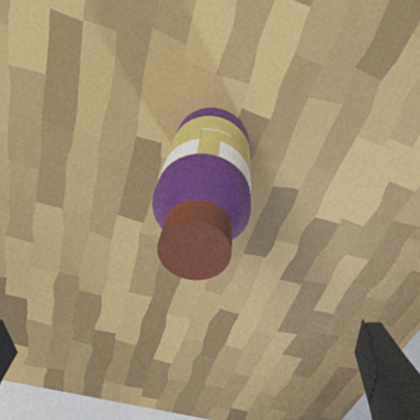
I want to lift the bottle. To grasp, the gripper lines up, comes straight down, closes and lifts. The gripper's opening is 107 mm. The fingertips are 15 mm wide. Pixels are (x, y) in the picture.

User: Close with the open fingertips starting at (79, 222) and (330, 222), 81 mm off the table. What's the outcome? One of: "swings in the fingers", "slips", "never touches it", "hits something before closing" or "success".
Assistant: success
